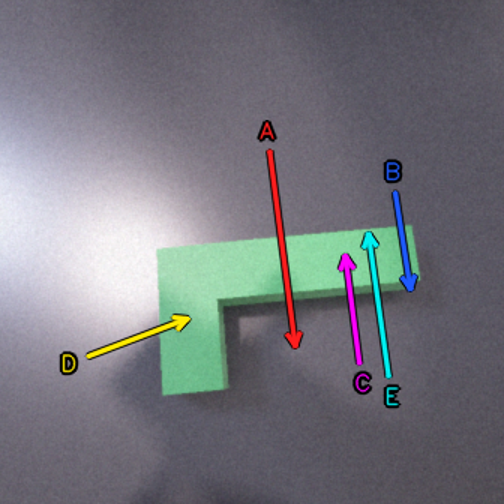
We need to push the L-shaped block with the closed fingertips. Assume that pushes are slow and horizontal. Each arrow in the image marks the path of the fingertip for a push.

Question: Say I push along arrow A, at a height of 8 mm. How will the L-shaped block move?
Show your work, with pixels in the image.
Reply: The push goes from (269, 151) to (295, 345).
In the image, it goes mostly down.
The center of mass is at (264, 288).
The push's line passes right of the center of mass.
Pushing down, right of the center of mass, turns it clockwise.
Answer: It slides, and turns clockwise by about 45° (seen from above).
